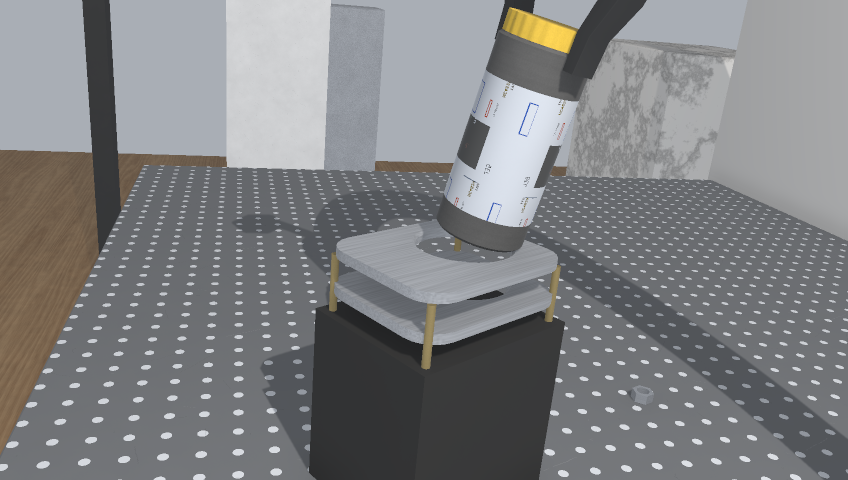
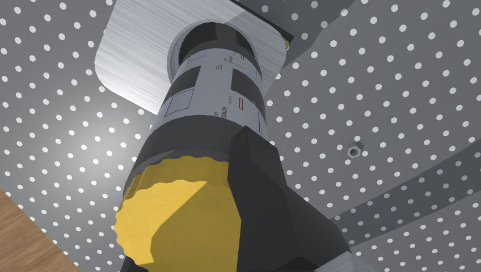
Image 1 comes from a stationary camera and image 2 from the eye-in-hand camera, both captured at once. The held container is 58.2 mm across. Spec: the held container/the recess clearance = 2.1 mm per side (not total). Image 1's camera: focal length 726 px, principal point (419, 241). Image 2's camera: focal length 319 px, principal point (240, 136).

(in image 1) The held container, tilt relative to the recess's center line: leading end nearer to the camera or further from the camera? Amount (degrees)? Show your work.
If it were straight, the held container would be seen about 72° from end-on
It's seen about 71° from end-on
Its back end leans 72 - 71 = 1° nearer to the camera, so its leading end points further from the camera
Answer: Further, 1°

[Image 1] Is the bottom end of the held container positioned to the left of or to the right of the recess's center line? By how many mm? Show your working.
Leading end at (478, 232), recess at (463, 243)
Gap along the axis ≈ 7.2 mm
Pushed straight in, it lands at (477, 242)
Its miss has a component of 13.0 px to the right
Scale that way ≈ 1.56 px/mm
Offset = 13.0 / 1.56 = 8.3 mm
Answer: Right, 8.3 mm

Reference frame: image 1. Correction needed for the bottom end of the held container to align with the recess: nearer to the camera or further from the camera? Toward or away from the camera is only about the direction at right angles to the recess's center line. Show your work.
Leading end at (478, 232), recess at (463, 243)
Gap along the axis ≈ 7.2 mm
Pushed straight in, it lands at (477, 242)
Its miss has a component of 2.3 px further from the camera
Scale that way ≈ 0.51 px/mm
Offset = 2.3 / 0.51 = 4.5 mm
Answer: Nearer

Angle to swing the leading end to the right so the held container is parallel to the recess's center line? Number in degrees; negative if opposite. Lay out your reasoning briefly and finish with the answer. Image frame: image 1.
Leading end at (478, 232)
50 mm back along its center line: (504, 160)
If it were straight, that would be at (487, 155)
The difference has a component of 17.6 px to the right
At about 1.63 px/mm, that's 17.6 / 1.63 = 10.8 mm
Its back end leans asin(10.8 / 50) = 12° that way, so its leading end points to the left
Answer: 12
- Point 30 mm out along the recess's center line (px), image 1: (468, 198)
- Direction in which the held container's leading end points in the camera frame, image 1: [-0.29, 0.88, 0.36]
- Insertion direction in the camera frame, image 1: [-0.08, 0.94, 0.33]
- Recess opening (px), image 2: (212, 68)
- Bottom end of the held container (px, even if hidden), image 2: (220, 80)
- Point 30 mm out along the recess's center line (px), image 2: (206, 76)
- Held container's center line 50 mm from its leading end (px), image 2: (214, 116)
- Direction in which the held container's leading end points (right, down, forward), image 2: [0.02, -0.56, 0.83]
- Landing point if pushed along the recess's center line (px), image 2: (221, 78)
